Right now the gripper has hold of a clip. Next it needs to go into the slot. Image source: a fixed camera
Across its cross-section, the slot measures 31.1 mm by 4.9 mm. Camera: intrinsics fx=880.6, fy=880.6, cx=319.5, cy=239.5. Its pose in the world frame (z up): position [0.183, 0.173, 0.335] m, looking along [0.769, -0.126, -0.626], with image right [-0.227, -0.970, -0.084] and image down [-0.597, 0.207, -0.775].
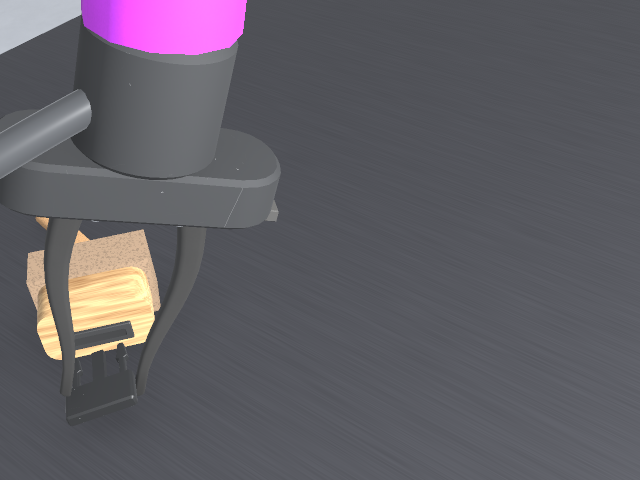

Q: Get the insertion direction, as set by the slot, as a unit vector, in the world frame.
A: [1.00, 0.00, 0.00]

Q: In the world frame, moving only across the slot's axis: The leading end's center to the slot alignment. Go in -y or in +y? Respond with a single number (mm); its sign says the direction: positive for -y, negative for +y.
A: -0.4

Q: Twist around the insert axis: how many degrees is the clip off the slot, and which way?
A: 8°, counterclockwise

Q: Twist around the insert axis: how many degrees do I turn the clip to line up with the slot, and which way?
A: 8°, clockwise

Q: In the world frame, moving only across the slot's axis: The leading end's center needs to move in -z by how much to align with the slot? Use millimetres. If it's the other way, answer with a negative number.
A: -0.6

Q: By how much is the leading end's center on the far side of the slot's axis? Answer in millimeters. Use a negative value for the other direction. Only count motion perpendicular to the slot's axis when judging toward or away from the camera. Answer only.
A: 0.5

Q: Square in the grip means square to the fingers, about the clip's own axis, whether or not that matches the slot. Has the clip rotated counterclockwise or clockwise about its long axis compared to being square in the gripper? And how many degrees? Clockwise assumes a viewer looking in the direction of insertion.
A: 27 degrees counterclockwise

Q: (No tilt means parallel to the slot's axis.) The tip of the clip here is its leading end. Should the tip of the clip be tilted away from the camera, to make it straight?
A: No

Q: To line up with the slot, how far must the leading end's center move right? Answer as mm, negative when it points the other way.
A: -0.5

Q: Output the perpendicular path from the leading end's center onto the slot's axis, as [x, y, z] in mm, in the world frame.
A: [0.0, 0.4, 0.6]
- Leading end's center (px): (98, 353)
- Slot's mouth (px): (96, 338)
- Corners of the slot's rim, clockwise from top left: (65, 341), (125, 328), (127, 334), (68, 347)
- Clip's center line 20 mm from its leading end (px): (100, 380)
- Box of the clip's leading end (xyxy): [71, 341, 125, 364]
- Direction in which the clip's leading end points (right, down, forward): [-0.24, -0.57, 0.79]
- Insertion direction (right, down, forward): [-0.23, -0.60, 0.77]
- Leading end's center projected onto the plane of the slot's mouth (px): (97, 338)
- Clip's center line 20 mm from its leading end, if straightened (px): (100, 381)
